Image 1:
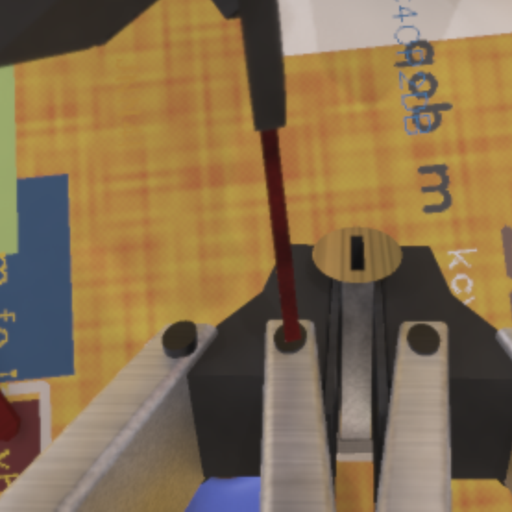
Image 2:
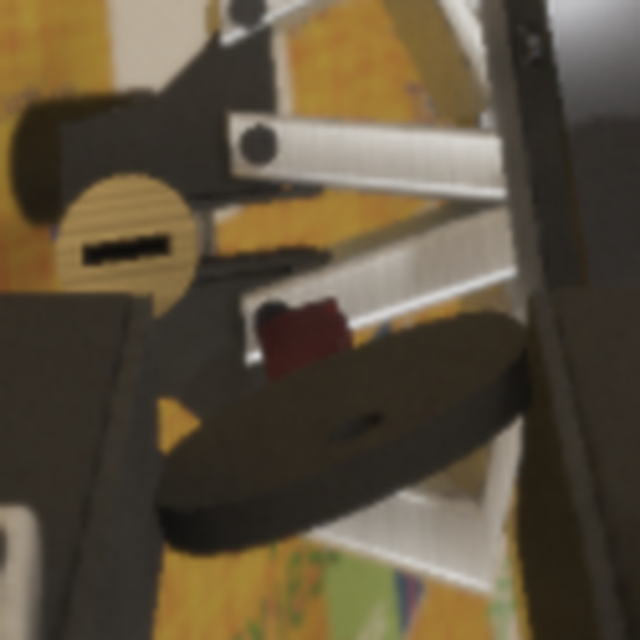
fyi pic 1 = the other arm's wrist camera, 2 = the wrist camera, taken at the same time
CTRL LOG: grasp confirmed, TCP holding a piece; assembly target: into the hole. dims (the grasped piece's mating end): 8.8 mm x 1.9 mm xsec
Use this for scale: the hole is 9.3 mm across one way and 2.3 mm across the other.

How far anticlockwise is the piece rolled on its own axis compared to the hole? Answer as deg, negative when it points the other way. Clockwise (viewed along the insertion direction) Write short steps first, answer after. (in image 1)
Across its tip, its midline runs from [284, 333] to [298, 329]
Matched to the hole, that would run from [284, 331] to [298, 330]
So it's rolled about 14° anticlockwise
=> 14

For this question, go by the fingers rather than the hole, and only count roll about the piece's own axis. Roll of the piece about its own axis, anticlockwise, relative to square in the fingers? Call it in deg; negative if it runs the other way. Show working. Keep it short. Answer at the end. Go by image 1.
Across its tip, its midline runs from [284, 333] to [298, 329]
Square in the fingers, that would run from [284, 330] to [298, 331]
So it's rolled about 21° anticlockwise
=> 21

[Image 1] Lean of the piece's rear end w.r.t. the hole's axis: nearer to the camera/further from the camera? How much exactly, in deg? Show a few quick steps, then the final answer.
If it were straight, the piece would be seen about 47° from end-on
It's seen about 44° from end-on
Its rear end leans 47 - 44 = 3° nearer to the camera, so its tip points further from the camera
=> 3 degrees nearer

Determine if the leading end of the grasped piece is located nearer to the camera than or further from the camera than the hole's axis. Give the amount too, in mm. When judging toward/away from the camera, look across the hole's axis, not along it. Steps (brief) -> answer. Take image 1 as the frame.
Tip at [291, 331], hole at [357, 252]
Gap along the axis ≈ 0.3 mm
Pushed straight in, it lands at [291, 333]
Its miss has a component of 77.4 px nearer to the camera
Scale that way ≈ 4.73 px/mm
Offset = 77.4 / 4.73 = 16.4 mm
=> 16.4 mm nearer

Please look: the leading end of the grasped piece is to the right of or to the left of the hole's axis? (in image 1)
left

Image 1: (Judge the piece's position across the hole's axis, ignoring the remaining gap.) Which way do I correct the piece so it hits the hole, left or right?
right
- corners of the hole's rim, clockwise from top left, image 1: [350, 235], [363, 235], [365, 270], [350, 270]
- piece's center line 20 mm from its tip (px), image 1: [275, 195]
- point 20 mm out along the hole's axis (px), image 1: [358, 139]
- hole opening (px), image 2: [127, 249]
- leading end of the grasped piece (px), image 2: [296, 317]
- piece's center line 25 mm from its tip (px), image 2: [320, 365]
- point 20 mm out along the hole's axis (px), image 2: [100, 261]
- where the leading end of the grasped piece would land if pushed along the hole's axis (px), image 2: [296, 316]
